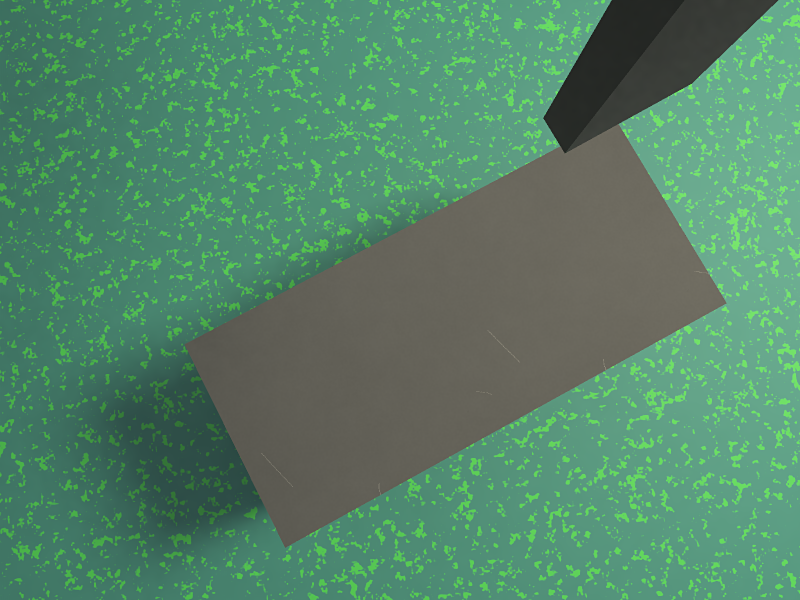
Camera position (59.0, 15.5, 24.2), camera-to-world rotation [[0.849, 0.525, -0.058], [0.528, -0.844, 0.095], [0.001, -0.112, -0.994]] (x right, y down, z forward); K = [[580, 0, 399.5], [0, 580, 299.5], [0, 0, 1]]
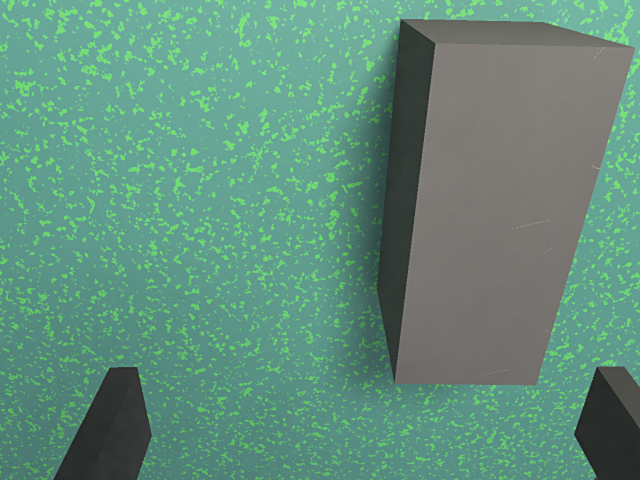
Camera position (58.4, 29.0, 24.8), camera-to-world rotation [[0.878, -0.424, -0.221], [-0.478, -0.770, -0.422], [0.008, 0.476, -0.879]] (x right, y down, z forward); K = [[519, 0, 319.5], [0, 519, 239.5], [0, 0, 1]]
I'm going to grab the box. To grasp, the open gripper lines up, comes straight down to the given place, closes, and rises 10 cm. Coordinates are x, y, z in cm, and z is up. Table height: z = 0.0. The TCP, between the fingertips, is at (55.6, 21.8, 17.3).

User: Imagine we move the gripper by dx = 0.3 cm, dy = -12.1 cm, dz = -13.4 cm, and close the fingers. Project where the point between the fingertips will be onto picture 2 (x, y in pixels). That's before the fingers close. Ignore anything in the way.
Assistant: (450, 353)

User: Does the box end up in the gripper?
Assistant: No
